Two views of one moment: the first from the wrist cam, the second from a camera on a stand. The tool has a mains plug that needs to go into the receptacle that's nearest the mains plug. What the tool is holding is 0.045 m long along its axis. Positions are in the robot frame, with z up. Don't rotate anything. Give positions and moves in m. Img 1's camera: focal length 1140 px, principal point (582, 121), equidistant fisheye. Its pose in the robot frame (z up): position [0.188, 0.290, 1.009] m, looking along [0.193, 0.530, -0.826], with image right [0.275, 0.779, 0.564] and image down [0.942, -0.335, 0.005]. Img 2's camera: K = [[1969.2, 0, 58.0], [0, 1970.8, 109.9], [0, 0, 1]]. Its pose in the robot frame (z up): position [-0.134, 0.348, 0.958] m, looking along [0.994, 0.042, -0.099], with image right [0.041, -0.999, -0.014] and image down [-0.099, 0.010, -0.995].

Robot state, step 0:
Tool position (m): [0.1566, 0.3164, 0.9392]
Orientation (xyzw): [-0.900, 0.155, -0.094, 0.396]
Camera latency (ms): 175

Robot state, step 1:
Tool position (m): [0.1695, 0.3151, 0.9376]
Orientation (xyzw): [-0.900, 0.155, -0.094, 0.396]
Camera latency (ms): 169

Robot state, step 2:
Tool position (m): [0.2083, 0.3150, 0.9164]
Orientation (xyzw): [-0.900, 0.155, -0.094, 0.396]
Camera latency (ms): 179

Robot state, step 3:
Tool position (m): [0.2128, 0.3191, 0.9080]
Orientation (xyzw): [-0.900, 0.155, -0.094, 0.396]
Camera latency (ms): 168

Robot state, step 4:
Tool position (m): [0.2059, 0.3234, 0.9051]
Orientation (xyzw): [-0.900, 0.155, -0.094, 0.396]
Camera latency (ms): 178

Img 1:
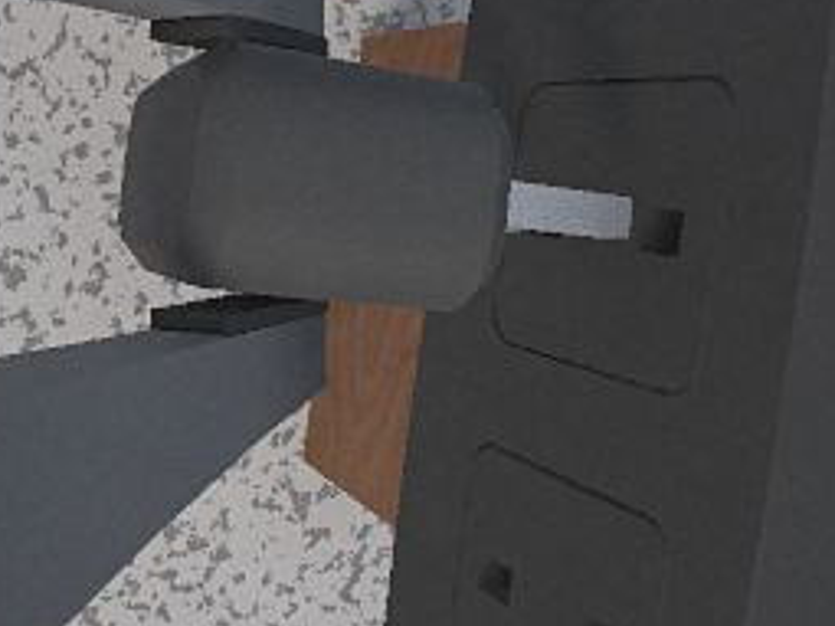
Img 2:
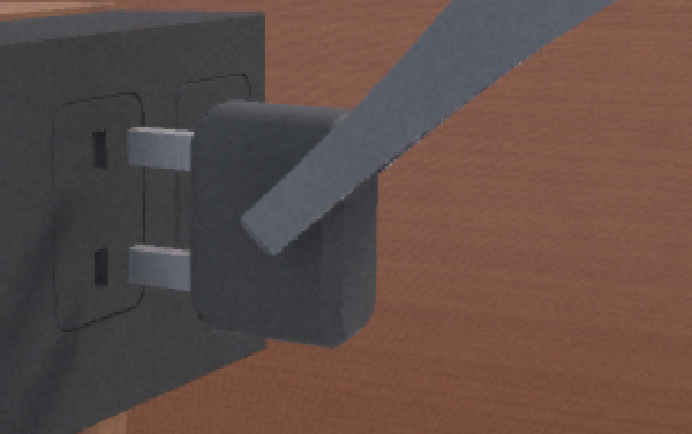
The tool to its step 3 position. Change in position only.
[0.0069, -0.0043, 0.0029]

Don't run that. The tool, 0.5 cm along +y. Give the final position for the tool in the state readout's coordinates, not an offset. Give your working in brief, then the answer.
Now at [0.2059, 0.3234, 0.9051]
Move by [0.0000, 0.0050, 0.0000]
x: 0.2059 + 0.0000 = 0.2059
y: 0.3234 + 0.0050 = 0.3284
z: 0.9051 + 0.0000 = 0.9051
Final answer: [0.2059, 0.3284, 0.9051]

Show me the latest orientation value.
[-0.900, 0.155, -0.094, 0.396]
